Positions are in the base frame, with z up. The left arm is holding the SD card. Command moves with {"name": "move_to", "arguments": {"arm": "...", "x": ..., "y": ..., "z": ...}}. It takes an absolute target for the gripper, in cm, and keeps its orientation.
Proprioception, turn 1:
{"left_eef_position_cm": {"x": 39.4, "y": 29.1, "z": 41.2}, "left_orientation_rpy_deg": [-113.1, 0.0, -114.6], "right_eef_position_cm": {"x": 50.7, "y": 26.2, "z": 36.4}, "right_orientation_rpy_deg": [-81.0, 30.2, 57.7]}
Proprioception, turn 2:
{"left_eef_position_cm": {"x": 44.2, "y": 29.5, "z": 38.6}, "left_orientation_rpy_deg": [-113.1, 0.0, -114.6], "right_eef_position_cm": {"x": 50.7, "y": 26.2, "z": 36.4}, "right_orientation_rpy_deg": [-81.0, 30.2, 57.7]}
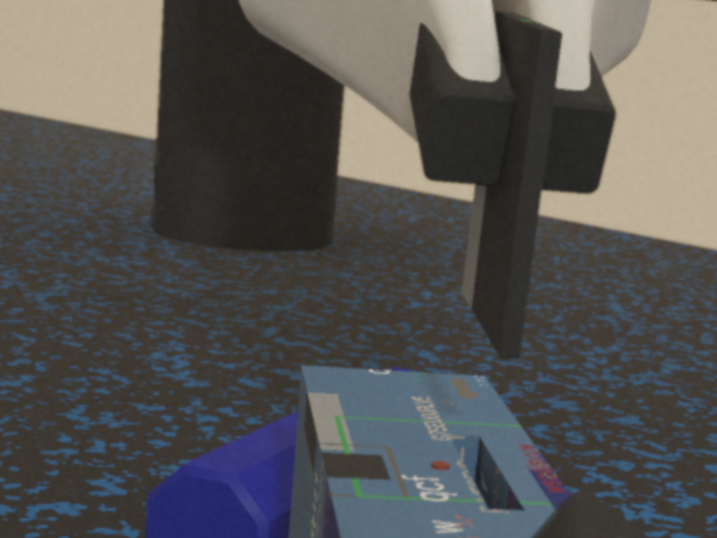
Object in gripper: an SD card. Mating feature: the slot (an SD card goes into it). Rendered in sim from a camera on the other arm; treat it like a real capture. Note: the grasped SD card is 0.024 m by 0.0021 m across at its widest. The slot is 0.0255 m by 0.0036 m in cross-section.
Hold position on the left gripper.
{"name": "move_to", "arguments": {"arm": "left", "x": 44.2, "y": 29.5, "z": 38.6}}
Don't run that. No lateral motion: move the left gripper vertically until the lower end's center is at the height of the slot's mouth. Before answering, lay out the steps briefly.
Now at {"x": 44.2, "y": 29.5, "z": 38.6}
Move by {"x": 0.0, "y": 0.0, "z": -1.4}
x: 44.2 + 0.0 = 44.2
y: 29.5 + 0.0 = 29.5
z: 38.6 - 1.4 = 37.2
=> {"name": "move_to", "arguments": {"arm": "left", "x": 44.2, "y": 29.5, "z": 37.2}}
